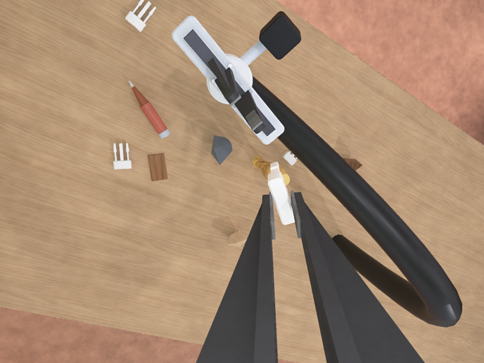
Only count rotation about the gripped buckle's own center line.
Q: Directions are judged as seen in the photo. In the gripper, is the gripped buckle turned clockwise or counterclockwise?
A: counterclockwise
